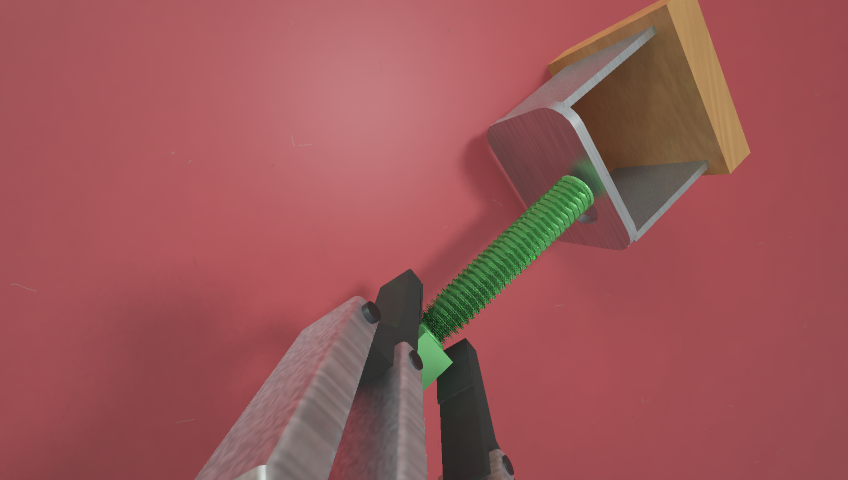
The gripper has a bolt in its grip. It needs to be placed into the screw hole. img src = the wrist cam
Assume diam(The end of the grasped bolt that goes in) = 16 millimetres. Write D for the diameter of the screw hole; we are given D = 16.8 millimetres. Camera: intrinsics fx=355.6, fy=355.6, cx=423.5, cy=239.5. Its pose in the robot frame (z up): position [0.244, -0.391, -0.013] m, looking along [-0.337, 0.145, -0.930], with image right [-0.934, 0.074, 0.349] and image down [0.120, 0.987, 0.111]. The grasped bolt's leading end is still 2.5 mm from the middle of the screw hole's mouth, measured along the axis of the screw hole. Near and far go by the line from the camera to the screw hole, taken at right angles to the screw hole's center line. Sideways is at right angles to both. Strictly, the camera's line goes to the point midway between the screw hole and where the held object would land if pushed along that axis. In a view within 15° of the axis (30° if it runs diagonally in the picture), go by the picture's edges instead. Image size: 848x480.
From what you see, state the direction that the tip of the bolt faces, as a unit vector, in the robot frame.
[-0.82, -0.57, 0.03]
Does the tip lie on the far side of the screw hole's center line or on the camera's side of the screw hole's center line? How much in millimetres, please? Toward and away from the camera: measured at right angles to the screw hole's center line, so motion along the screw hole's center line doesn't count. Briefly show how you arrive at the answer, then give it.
Tip at (576, 190), screw hole at (579, 208)
Gap along the axis ≈ 2.5 mm
Pushed straight in, it lands at (580, 186)
Its miss has a component of 16.9 px towards the camera
Scale that way ≈ 1.49 px/mm
Offset = 16.9 / 1.49 = 11.3 mm
Answer: Camera's side, 11.3 mm
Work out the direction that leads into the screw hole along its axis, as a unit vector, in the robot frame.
[-0.84, -0.55, 0.00]
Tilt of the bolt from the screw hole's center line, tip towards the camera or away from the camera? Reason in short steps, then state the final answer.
If it were straight, the bolt would be seen about 56° from end-on
It's seen about 59° from end-on
Its tail end leans 59 - 56 = 3° away from the camera, so its tip points towards the camera
Answer: Towards
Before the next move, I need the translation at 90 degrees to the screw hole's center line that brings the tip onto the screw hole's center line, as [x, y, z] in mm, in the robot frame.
[-5.8, 8.9, -6.9]
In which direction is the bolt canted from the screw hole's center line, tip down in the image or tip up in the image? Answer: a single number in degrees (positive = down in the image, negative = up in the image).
0
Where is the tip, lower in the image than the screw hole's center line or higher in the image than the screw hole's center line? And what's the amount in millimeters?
Higher, 5.7 mm
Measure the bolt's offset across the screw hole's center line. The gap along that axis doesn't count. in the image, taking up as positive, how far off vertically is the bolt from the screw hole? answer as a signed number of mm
+5.7 mm
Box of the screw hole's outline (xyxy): [562, 192, 597, 224]
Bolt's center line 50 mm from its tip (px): (484, 278)
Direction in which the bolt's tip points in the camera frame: [0.74, -0.66, 0.16]
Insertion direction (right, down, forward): [0.74, -0.64, 0.20]
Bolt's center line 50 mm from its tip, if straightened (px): (484, 277)
